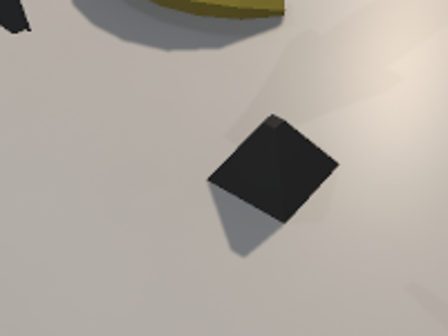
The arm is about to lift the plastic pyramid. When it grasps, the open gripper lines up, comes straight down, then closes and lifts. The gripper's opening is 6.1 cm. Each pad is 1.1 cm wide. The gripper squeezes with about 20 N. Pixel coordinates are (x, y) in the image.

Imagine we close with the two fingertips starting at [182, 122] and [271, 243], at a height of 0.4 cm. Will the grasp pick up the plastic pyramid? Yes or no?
No
